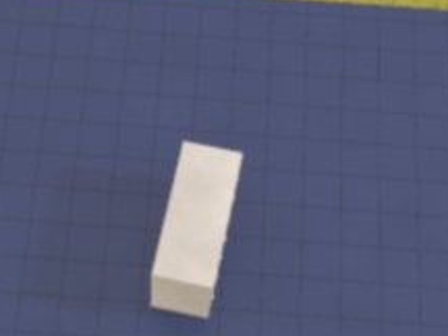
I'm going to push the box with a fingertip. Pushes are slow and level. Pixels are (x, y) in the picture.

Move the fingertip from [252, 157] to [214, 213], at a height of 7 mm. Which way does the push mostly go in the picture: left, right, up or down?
down

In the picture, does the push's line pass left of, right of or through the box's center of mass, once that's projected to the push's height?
Through it

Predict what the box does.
It slides along with almost no turn.
